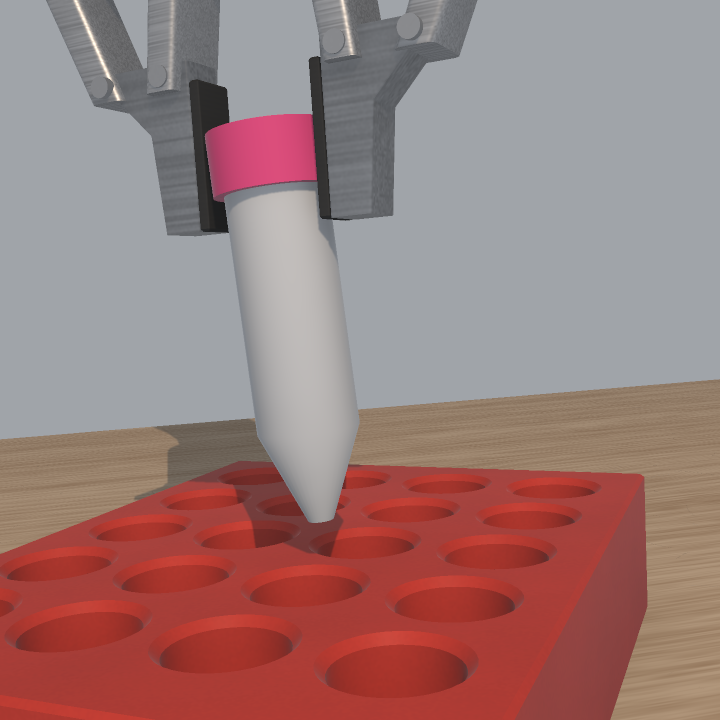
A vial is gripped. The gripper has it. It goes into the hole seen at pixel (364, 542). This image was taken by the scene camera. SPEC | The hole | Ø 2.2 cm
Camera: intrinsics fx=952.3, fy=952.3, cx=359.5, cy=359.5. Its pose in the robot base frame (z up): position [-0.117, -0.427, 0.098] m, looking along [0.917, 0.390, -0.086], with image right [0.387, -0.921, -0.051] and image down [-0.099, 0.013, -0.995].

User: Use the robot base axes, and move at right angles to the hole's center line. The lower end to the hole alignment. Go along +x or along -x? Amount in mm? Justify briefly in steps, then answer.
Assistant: Move right ≈ 9.1 mm, along [0.42, -0.91, 0.00]
Move farther from the camera ≈ 15.3 mm, along [0.91, 0.42, 0.00]
x: 9.1 × 0.42 + 15.3 × 0.91 = 17.7 mm
=> +x, 17.7 mm
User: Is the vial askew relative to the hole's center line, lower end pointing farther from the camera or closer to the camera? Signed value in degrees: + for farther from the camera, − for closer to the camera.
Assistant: -2
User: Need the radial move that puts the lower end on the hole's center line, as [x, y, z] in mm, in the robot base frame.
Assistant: [17.7, -1.9, 0.0]
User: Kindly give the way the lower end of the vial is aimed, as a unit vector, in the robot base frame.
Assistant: [0.00, -0.09, -1.00]
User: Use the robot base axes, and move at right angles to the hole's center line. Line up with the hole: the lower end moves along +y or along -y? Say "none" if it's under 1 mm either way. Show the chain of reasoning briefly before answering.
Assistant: Move right ≈ 9.1 mm, along [0.42, -0.91, 0.00]
Move farther from the camera ≈ 15.3 mm, along [0.91, 0.42, 0.00]
y: 9.1 × -0.91 + 15.3 × 0.42 = -1.9 mm
=> -y
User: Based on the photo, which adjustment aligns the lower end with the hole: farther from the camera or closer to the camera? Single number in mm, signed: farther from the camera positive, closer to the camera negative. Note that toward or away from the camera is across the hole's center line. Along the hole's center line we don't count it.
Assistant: 15.3
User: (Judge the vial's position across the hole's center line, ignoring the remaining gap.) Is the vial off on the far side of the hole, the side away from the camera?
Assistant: No
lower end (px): (321, 519)
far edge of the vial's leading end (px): (321, 516)
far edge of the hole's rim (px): (363, 529)
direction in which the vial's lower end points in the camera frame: [0.13, 0.99, 0.05]
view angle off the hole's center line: 74°
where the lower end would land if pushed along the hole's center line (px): (323, 564)
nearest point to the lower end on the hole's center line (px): (362, 499)
